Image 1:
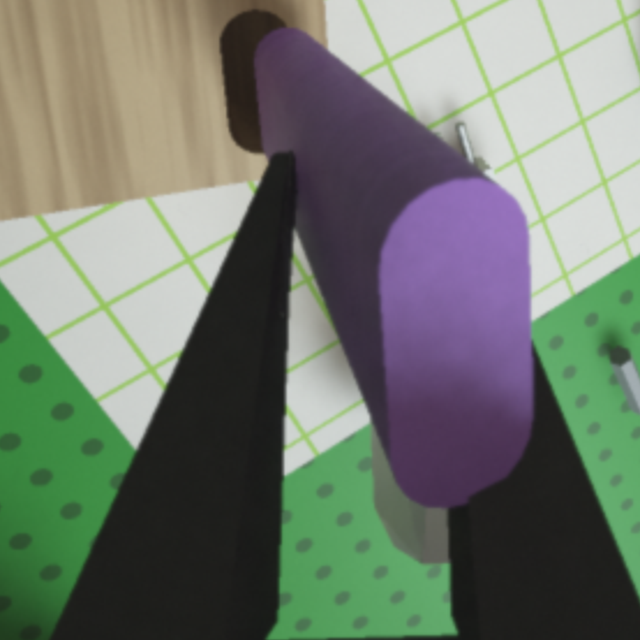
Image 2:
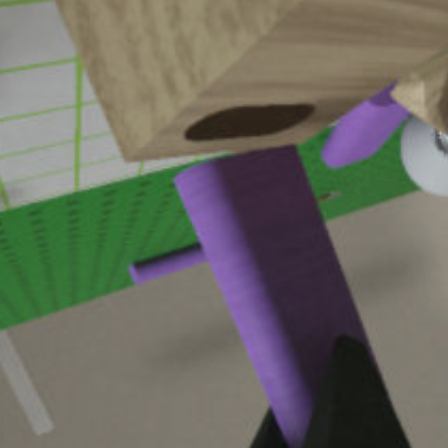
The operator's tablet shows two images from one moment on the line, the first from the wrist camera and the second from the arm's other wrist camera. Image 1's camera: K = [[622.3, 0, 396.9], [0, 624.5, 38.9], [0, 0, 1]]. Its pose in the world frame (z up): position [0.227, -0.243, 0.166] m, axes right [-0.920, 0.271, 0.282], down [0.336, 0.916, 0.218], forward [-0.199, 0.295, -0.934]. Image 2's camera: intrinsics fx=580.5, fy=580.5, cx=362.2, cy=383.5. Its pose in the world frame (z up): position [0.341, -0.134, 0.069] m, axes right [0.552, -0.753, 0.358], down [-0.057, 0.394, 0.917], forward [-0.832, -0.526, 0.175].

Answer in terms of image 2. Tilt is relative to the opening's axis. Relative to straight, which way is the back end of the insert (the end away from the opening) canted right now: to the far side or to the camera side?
Far side
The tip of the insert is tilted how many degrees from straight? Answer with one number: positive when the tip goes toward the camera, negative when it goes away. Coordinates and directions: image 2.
+4°
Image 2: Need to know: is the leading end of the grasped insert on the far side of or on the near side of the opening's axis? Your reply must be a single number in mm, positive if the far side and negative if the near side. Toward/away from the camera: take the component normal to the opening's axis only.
2
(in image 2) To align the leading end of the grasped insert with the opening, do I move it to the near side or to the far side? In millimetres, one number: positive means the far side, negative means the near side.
-2
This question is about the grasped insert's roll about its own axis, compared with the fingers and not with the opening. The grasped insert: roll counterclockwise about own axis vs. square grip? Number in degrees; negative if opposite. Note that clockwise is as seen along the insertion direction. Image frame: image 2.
3
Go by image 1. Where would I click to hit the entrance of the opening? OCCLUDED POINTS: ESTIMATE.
(260, 83)
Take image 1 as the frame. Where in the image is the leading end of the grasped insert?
(291, 100)
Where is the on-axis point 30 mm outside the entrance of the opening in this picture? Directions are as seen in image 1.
(273, 133)
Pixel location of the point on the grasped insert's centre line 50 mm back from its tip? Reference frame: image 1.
(354, 192)
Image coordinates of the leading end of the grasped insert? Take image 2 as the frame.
(238, 162)
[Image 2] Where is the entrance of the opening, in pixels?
(253, 122)
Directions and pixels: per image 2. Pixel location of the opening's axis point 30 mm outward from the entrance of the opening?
(307, 260)
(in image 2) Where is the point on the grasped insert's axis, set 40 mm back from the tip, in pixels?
(307, 335)
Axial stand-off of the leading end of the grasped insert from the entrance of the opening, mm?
6 mm
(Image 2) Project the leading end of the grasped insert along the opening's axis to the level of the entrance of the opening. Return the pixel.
(227, 135)
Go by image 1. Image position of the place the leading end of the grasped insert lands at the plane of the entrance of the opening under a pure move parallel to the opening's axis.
(288, 92)
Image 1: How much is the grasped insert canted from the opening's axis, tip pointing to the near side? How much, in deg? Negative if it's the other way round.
-2
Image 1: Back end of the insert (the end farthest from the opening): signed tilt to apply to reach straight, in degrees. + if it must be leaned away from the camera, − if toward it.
2°
